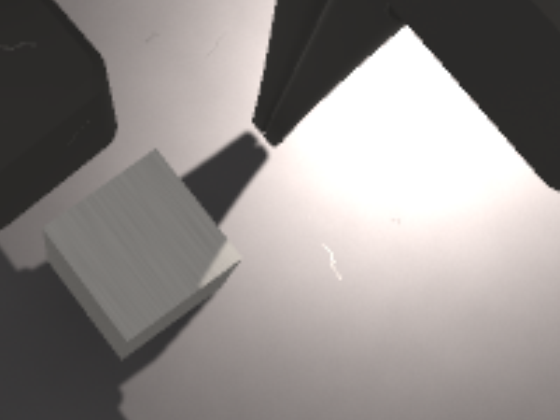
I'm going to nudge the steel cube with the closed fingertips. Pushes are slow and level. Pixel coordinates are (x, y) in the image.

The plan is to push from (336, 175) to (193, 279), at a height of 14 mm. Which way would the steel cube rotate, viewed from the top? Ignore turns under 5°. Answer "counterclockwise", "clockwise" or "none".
clockwise
